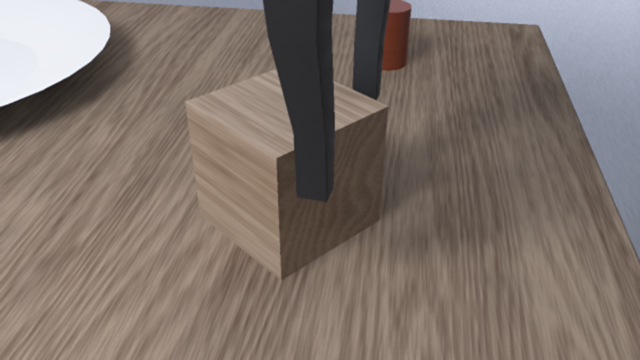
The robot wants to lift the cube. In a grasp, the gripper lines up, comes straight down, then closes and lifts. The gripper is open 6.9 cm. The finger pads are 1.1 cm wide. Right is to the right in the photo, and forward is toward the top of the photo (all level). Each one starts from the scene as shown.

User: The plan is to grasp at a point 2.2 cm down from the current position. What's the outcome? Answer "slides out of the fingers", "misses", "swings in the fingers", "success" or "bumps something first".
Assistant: slides out of the fingers

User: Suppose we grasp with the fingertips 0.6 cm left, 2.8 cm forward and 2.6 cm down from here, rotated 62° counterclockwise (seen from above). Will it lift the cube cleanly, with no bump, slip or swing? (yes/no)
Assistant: yes

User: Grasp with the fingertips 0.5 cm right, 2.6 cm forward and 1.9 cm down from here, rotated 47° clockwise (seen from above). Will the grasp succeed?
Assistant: No
